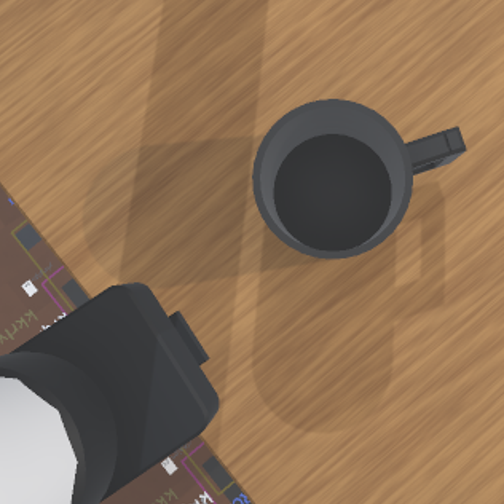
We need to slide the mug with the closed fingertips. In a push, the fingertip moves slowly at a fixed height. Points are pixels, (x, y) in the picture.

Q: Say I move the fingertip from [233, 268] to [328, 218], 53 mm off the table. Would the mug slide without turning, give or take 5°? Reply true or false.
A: false
